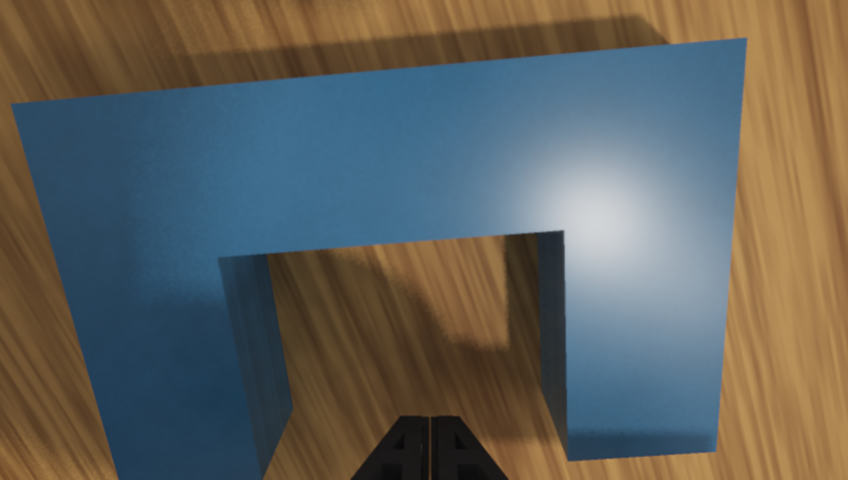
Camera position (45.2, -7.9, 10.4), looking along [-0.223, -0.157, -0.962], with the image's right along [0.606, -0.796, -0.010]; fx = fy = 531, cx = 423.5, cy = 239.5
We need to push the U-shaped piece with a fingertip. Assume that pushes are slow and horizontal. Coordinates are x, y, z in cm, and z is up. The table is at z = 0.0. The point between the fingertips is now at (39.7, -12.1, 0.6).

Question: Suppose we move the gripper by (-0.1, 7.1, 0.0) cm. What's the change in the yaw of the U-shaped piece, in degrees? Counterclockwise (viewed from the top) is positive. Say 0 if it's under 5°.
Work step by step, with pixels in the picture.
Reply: The push goes from (429, 426) to (132, 233).
In the picture, it goes mostly left.
The center of mass is at (394, 237). Projected to the push's height, it's at (396, 229).
The push's line passes below the center of mass.
Pushing left, below the center of mass, turns it clockwise.
Answer: -36

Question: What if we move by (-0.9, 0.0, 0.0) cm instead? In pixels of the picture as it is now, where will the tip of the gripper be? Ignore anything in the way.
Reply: (403, 455)

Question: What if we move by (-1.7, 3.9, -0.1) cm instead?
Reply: (233, 381)

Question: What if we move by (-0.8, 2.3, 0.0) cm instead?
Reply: (320, 393)

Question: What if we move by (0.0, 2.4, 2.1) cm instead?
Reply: (313, 426)
